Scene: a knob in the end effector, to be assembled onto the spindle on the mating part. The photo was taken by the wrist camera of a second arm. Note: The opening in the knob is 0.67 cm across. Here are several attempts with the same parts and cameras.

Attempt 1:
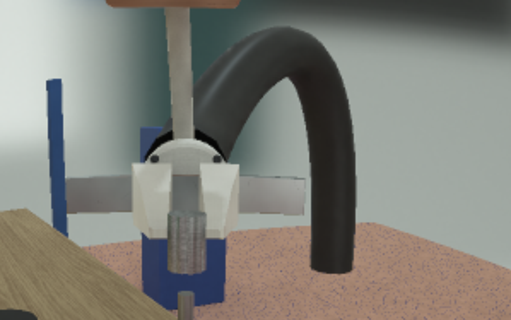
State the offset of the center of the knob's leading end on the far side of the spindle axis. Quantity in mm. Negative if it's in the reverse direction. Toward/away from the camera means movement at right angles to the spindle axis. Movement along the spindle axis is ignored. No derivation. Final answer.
0

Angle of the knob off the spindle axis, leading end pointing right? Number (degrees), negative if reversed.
-0.2
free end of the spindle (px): (186, 293)

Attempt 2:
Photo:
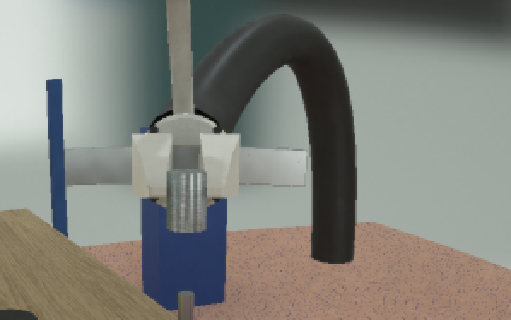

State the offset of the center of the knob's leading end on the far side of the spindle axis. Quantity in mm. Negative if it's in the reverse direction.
0

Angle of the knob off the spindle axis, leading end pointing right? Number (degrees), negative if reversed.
0.0
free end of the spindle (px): (186, 293)

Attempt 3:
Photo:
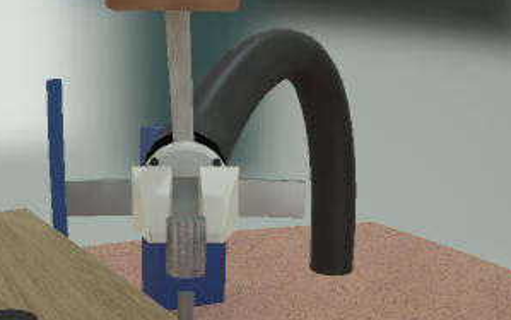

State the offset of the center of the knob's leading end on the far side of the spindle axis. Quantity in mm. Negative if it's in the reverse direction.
0

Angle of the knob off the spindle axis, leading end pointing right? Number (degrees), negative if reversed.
0.0
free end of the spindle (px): (186, 293)

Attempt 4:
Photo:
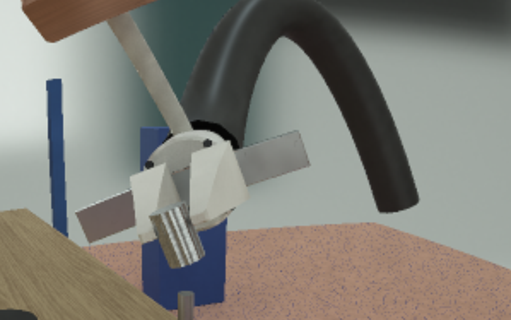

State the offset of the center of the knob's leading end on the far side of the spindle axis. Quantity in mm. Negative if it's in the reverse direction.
2

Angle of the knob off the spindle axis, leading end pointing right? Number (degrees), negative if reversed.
21.3
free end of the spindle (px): (186, 293)

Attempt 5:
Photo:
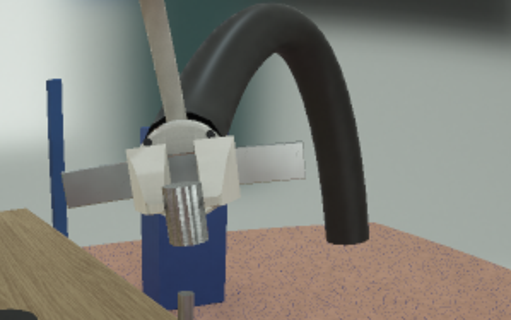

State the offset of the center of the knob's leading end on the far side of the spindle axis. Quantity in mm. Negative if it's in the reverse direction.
-2

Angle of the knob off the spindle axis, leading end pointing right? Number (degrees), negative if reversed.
7.8
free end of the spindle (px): (186, 293)

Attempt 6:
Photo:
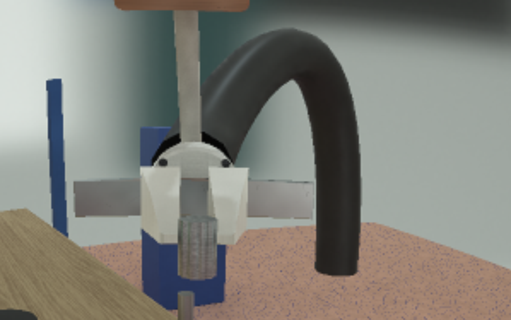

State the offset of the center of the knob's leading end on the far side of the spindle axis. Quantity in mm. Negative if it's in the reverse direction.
-1

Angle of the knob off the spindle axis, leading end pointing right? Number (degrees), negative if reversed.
0.0
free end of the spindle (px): (186, 293)

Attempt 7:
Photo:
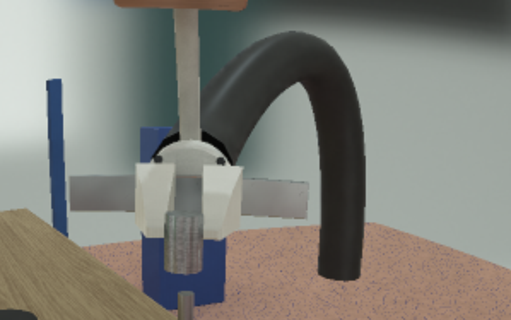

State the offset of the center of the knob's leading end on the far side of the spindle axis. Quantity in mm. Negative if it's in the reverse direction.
0

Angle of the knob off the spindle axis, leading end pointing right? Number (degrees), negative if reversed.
-1.3
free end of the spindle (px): (186, 293)

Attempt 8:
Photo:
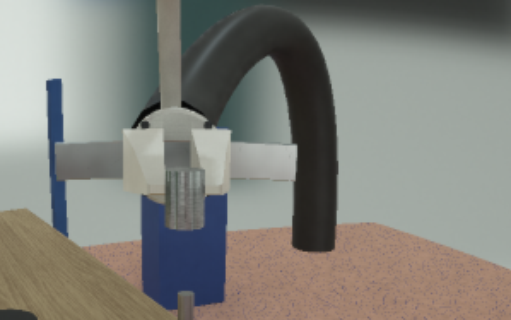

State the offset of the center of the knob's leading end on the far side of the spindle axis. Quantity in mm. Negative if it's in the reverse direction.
2

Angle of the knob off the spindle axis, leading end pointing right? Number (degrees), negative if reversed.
-0.4
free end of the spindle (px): (186, 293)
